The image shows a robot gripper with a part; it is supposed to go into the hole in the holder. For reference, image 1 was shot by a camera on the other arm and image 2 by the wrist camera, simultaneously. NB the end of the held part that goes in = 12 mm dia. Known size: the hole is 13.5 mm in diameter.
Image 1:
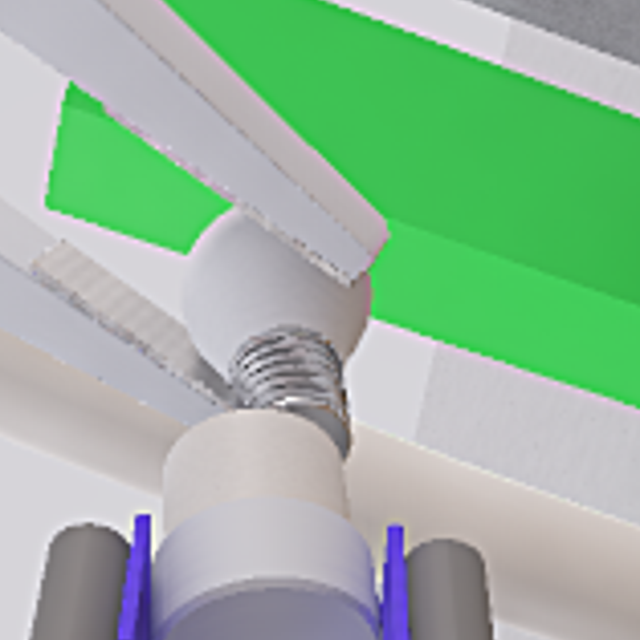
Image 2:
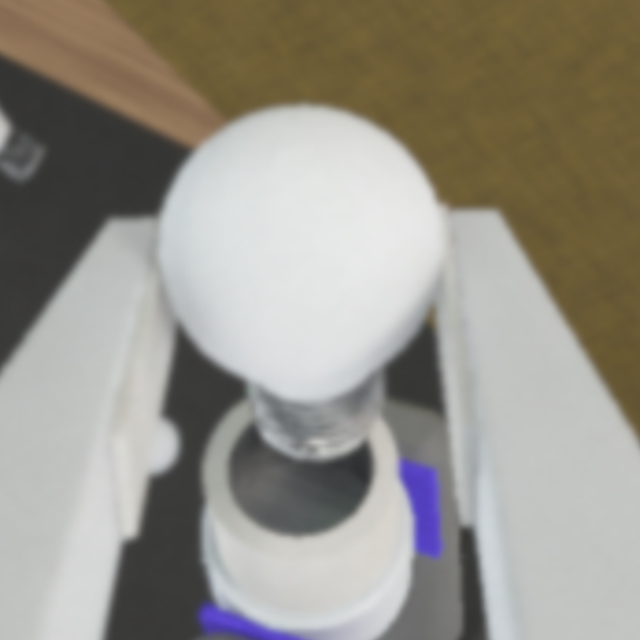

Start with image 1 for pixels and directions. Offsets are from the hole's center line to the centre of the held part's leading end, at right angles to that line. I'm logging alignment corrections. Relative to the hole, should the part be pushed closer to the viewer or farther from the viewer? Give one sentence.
It should be pushed closer to the viewer.
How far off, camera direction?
0.7 mm too far from the camera.
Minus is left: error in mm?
4.4 mm
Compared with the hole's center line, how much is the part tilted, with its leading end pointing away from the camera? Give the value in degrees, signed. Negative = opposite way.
0
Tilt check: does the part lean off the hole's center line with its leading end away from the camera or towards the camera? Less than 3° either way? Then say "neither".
neither
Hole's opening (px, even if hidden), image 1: (253, 476)
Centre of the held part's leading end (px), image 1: (295, 446)
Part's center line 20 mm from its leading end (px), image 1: (280, 325)
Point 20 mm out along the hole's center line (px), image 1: (242, 349)
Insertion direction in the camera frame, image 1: [0.09, 0.73, -0.68]
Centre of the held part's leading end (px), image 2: (317, 403)
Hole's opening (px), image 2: (301, 468)
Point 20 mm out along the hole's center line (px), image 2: (289, 359)
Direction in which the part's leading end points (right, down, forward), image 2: [-0.02, 0.55, 0.84]
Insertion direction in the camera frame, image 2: [-0.03, 0.55, 0.83]
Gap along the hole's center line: 4.6 mm
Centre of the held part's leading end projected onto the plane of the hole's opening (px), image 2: (319, 426)
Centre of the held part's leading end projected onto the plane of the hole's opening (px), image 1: (298, 477)
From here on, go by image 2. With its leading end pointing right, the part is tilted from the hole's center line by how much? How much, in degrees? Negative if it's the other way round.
0
